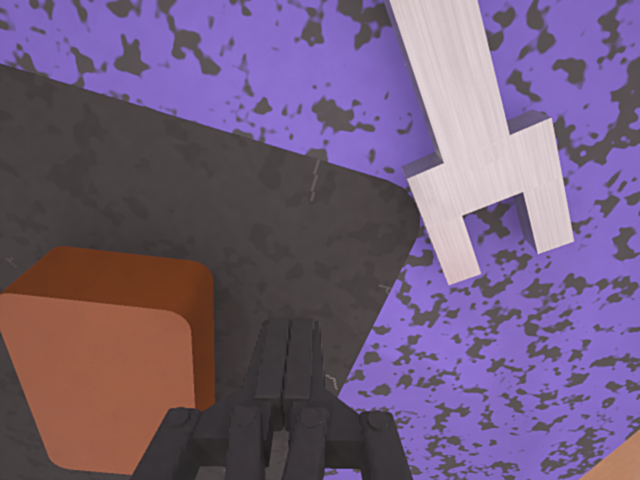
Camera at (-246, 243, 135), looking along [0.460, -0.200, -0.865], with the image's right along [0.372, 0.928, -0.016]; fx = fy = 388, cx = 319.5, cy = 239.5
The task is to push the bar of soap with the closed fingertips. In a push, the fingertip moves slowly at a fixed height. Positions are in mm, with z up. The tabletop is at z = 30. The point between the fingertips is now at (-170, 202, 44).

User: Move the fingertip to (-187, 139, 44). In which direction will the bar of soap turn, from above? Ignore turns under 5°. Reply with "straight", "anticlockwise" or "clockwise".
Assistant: anticlockwise
